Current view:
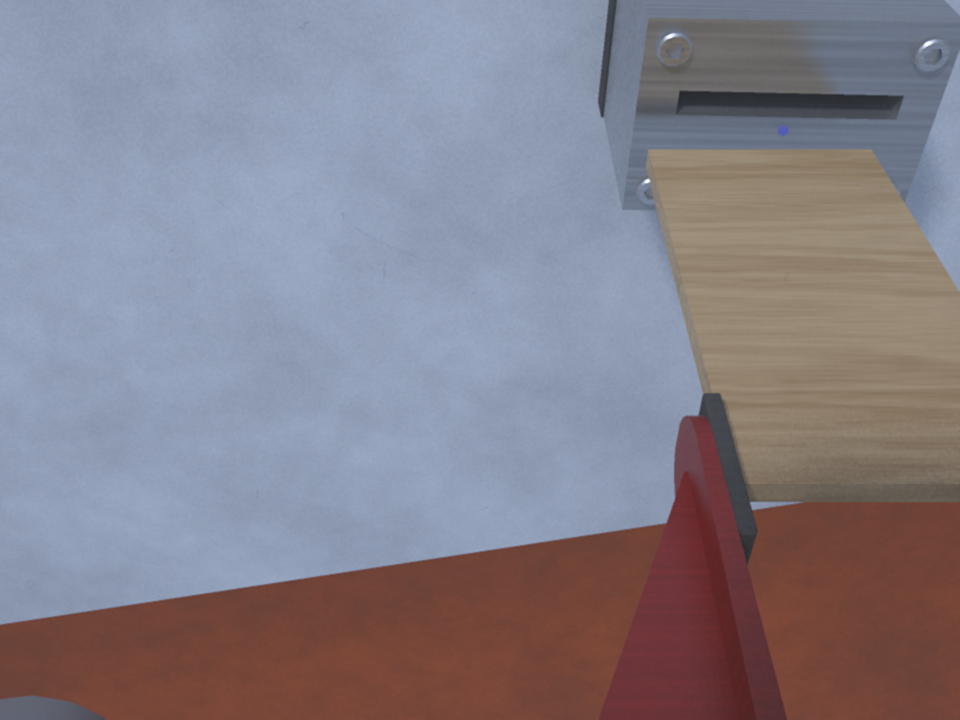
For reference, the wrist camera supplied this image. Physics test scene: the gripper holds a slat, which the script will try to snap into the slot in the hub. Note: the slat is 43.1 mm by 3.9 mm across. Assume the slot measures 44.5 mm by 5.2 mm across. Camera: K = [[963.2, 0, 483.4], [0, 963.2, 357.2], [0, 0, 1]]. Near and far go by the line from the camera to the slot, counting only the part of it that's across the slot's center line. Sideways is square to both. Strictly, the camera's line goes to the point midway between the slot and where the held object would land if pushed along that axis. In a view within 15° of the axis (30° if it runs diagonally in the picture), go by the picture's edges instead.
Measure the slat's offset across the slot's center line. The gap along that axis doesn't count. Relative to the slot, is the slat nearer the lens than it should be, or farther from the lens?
Farther
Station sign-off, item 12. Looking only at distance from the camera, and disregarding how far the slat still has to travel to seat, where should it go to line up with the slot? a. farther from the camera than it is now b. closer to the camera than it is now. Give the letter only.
b
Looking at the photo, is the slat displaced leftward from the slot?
Yes
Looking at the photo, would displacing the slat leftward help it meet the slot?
No
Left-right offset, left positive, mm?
9.4 mm
